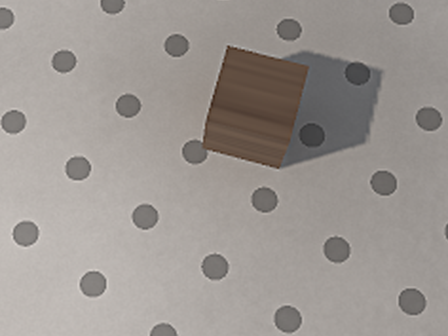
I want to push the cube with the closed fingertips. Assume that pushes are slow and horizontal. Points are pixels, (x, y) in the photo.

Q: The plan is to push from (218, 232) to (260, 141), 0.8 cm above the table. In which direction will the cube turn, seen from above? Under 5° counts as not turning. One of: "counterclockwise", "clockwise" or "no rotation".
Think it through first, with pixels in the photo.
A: In the photo, it goes mostly up.
The center of mass is at (253, 108).
The push's line passes right of the center of mass.
Pushing up, right of the center of mass, turns it counterclockwise.
Answer: counterclockwise
